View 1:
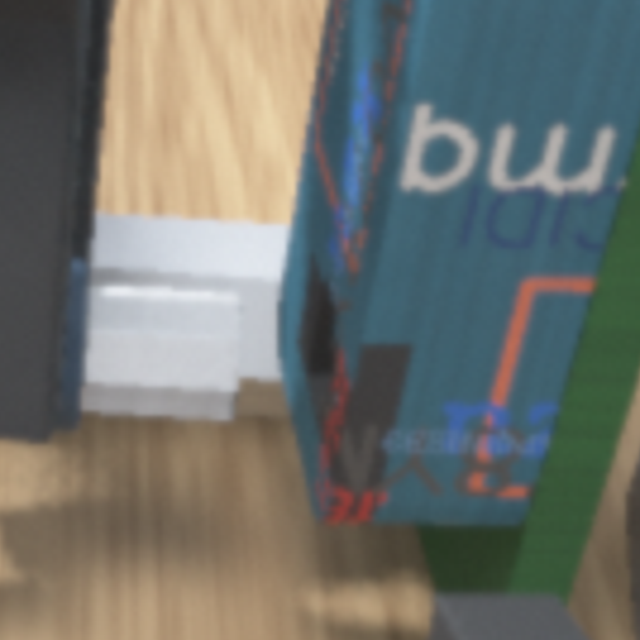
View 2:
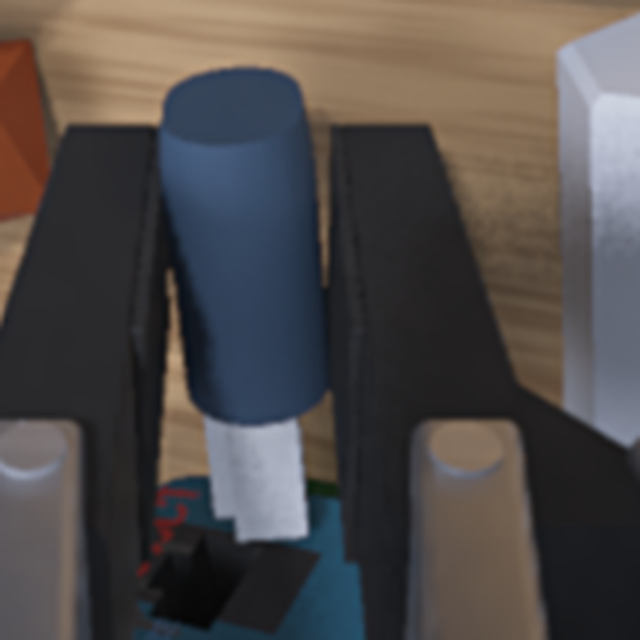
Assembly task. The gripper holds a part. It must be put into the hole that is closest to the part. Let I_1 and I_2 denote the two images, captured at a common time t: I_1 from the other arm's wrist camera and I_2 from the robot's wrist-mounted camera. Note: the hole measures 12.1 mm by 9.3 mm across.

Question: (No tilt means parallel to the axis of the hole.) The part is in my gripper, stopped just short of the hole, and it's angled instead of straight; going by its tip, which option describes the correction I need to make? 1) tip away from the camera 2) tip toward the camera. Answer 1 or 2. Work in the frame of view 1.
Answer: 1
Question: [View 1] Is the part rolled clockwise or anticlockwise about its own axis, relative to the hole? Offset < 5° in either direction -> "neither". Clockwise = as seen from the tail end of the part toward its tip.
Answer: anticlockwise
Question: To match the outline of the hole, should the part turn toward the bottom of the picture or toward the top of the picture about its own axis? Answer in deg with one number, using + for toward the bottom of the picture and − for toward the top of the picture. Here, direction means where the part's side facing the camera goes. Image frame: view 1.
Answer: 27
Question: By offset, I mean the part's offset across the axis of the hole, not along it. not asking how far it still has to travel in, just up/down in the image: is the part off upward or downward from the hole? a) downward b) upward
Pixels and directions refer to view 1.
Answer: a
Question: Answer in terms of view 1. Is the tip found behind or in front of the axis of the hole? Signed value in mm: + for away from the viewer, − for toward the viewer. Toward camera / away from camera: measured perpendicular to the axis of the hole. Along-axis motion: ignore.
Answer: 8.0
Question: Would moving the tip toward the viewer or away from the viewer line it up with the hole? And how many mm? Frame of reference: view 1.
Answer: toward, 8.0 mm
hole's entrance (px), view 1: [321, 346]
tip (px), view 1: [236, 356]
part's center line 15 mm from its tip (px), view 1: [84, 347]
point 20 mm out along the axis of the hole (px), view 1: [110, 341]
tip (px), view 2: [271, 497]
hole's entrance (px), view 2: [206, 580]
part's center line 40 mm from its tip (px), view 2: [235, 140]
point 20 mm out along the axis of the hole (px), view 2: [168, 414]
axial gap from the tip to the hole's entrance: 6.7 mm
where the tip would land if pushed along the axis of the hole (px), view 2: [283, 551]
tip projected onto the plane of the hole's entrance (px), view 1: [304, 357]
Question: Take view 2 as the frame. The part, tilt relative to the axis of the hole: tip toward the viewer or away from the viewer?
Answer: away
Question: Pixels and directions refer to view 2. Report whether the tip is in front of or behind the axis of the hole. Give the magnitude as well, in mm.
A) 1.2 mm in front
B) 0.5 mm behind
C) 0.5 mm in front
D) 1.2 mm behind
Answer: D
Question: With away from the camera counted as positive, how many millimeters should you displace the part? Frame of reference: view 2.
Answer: -1.2 mm
